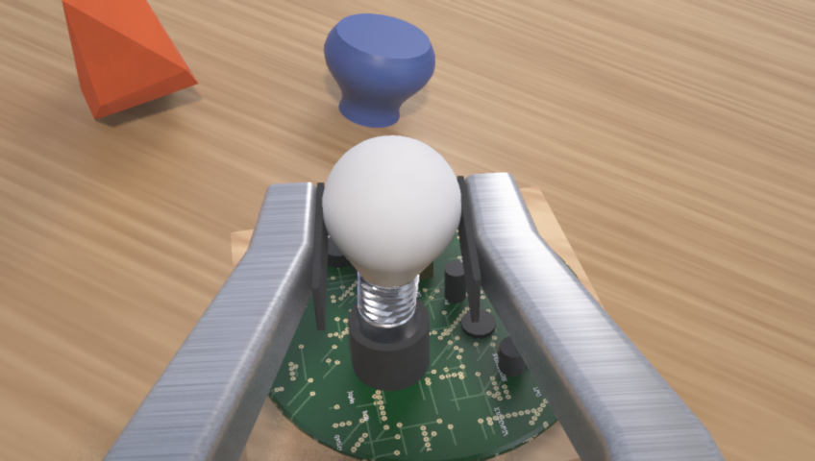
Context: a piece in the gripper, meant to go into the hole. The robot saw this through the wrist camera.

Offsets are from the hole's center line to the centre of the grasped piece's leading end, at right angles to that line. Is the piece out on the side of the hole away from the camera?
No
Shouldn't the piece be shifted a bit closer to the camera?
No
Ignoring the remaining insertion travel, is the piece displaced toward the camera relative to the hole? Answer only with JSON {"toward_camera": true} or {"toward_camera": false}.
{"toward_camera": true}
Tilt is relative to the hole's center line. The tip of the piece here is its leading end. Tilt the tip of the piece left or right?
Right
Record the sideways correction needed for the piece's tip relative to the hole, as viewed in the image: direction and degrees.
Right, 4°
